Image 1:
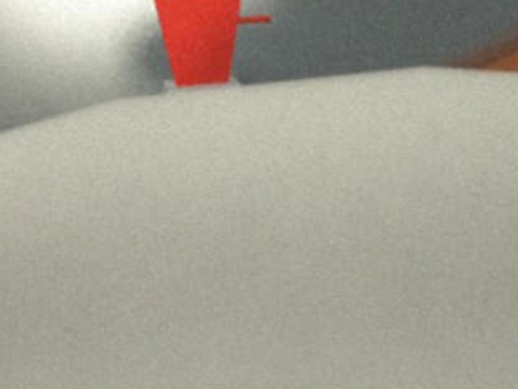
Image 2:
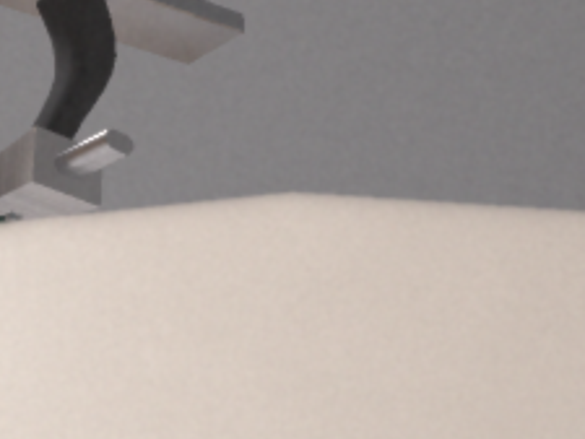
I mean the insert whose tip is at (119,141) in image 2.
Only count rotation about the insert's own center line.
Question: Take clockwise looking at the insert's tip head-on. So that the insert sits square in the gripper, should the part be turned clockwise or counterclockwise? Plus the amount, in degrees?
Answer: 6° counterclockwise

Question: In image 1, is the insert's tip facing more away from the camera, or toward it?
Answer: Away

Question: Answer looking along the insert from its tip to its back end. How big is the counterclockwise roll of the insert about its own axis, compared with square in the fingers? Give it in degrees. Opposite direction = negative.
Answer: -6
